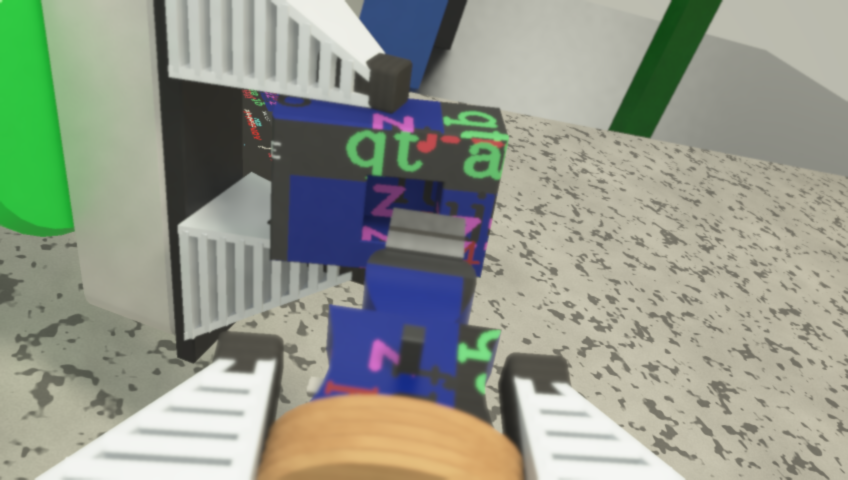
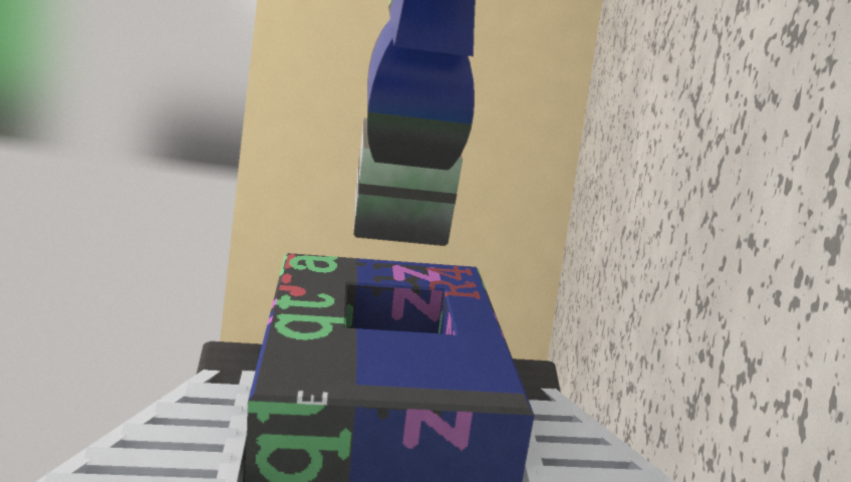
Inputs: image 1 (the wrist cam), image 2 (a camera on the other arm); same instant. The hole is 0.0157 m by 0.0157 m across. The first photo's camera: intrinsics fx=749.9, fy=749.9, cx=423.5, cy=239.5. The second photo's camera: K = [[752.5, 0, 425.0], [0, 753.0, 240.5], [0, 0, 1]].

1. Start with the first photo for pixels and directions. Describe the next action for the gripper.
Swing the held insert's back end 6° to the right, pivoting on its tip. Move the held insert 5 mm to the left. Then slide it straight in.
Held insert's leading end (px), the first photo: [425, 241]
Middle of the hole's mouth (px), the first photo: [401, 212]
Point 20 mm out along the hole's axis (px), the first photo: [402, 266]
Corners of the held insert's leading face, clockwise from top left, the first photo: [395, 208], [463, 218], [453, 273], [389, 263]
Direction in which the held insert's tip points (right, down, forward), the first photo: [0.08, -0.55, 0.83]
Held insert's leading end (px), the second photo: [398, 222]
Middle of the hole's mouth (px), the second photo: [398, 306]
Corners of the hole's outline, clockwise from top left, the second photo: [347, 282], [444, 289], [455, 333], [346, 326]
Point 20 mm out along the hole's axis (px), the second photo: [412, 180]
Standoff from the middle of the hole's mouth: 12 mm
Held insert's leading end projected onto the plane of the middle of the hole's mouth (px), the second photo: [391, 294]
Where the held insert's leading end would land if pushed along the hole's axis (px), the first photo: [423, 210]
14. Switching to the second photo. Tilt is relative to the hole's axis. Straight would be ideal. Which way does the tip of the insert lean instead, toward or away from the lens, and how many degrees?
Away from the lens, 6°
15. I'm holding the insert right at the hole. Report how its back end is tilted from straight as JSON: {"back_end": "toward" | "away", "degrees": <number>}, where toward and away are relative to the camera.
{"back_end": "toward", "degrees": 6}
